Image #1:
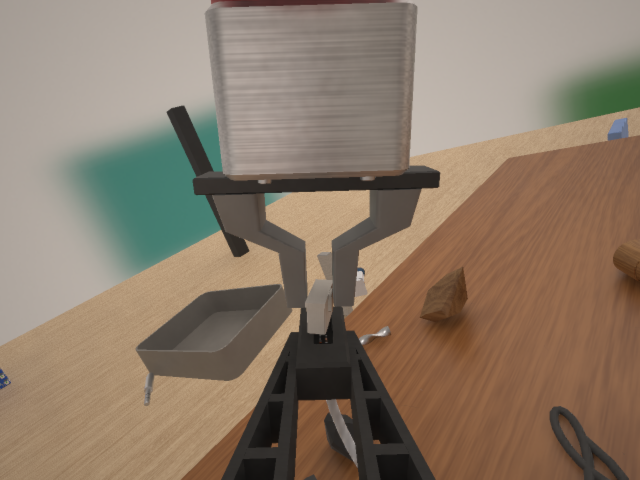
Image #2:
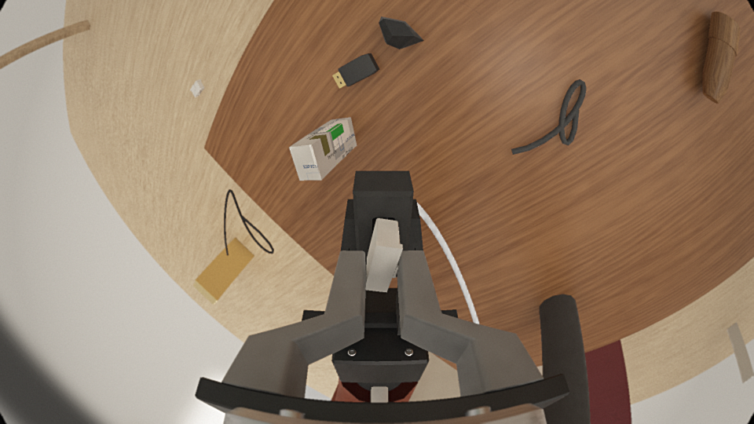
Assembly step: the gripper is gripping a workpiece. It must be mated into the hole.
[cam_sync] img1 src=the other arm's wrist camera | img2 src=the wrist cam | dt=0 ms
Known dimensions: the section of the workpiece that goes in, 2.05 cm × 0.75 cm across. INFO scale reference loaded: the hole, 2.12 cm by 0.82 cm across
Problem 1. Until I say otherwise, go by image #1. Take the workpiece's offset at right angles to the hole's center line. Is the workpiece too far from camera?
Yes
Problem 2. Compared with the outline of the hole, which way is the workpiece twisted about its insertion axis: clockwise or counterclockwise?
It's twisted clockwise.
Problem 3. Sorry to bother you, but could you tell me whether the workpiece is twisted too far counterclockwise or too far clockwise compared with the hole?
Clockwise
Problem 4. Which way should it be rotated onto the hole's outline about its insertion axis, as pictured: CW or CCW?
CCW
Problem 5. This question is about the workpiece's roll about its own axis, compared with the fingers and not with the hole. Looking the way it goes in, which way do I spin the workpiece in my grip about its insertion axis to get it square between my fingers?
Counterclockwise
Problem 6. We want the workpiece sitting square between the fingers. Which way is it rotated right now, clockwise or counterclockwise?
Right now it's rotated clockwise, by 11.1°.
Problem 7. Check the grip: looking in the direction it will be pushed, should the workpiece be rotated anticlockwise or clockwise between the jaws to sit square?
It should be rotated anticlockwise between the jaws.
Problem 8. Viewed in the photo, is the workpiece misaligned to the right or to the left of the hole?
Left
